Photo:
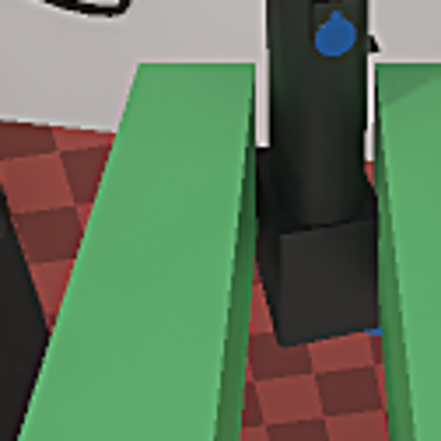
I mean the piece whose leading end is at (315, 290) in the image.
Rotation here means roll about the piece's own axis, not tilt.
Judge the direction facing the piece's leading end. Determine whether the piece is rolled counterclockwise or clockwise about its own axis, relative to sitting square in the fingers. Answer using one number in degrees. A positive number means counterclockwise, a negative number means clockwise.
-14
